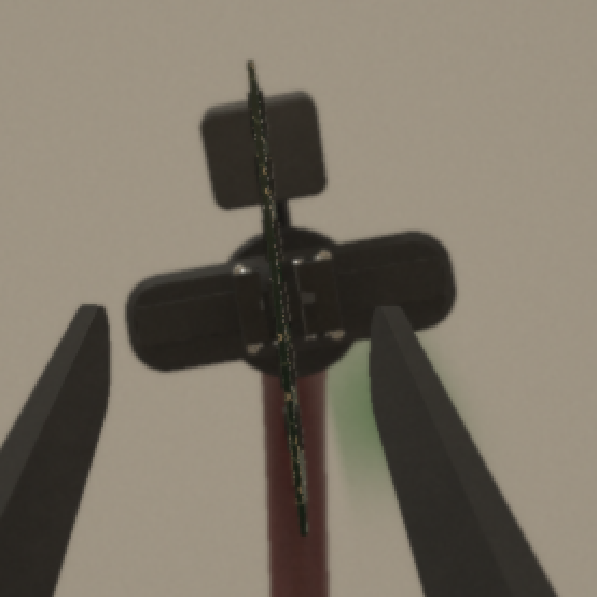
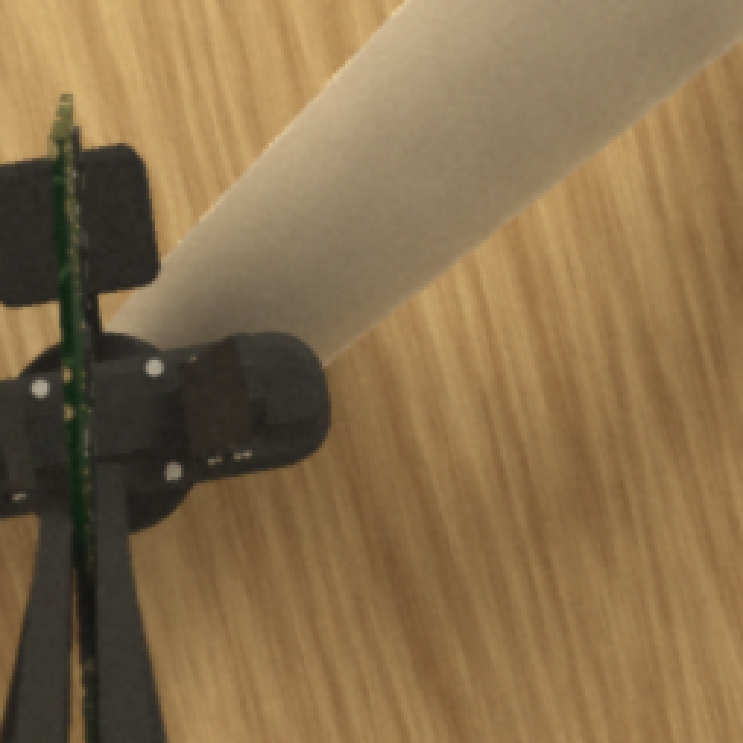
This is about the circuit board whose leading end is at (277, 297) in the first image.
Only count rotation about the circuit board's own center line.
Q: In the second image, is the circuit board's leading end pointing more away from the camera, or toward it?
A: Away
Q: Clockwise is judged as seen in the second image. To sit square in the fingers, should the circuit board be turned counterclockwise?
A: No
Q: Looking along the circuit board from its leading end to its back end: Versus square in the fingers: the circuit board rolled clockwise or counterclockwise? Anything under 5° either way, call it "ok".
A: ok
